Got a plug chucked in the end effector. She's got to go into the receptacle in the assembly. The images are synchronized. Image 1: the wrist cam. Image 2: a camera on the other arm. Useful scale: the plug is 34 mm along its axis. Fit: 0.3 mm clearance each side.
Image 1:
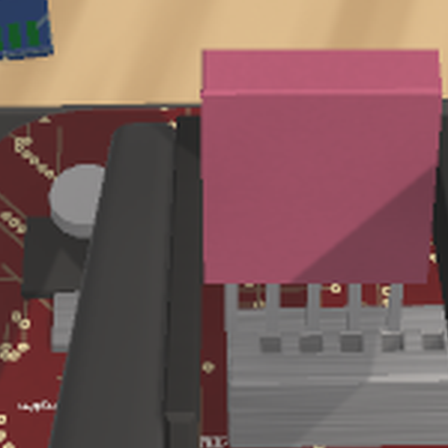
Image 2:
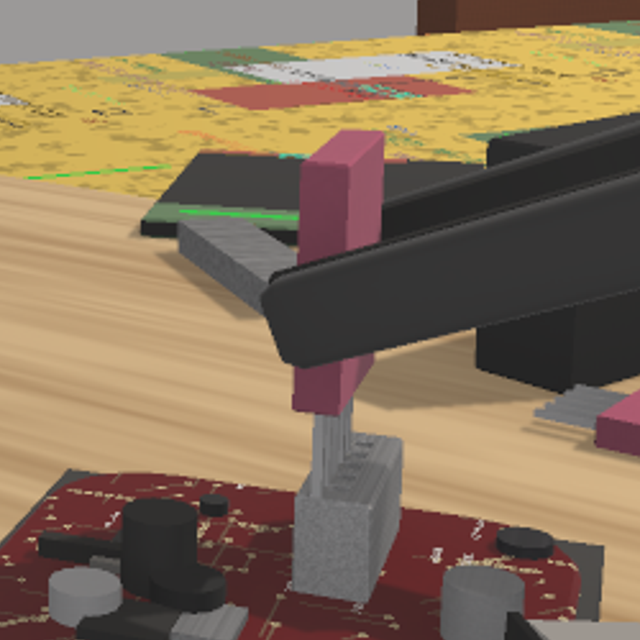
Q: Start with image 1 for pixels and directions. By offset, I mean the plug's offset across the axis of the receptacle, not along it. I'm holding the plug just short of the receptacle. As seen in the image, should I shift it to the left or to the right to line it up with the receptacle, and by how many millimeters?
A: To the right, 3.4 mm
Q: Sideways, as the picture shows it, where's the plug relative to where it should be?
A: Too far left
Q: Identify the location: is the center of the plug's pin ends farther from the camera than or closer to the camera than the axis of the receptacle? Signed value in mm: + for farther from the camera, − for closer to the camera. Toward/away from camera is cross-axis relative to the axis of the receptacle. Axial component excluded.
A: 1.1
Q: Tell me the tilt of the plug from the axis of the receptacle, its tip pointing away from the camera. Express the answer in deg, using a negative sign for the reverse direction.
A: 0
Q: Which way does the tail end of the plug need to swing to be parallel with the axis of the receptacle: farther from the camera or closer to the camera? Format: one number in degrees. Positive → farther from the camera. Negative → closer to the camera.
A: 0
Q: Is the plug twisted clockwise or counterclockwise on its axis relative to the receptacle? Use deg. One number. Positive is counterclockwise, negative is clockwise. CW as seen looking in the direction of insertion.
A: -1
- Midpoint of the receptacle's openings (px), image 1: (351, 341)
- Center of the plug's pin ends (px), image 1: (312, 326)
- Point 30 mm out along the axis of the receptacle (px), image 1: (363, 116)
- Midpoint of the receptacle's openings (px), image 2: (351, 465)
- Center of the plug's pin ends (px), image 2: (331, 472)
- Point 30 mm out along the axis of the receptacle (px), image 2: (363, 179)
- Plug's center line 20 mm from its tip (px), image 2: (339, 282)
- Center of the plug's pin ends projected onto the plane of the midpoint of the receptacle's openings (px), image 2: (331, 473)
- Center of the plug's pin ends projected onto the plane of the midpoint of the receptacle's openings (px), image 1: (312, 327)
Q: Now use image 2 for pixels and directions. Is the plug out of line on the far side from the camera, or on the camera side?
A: On the camera side, 3.0 mm.
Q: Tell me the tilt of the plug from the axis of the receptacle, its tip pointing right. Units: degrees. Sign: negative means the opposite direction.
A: 0
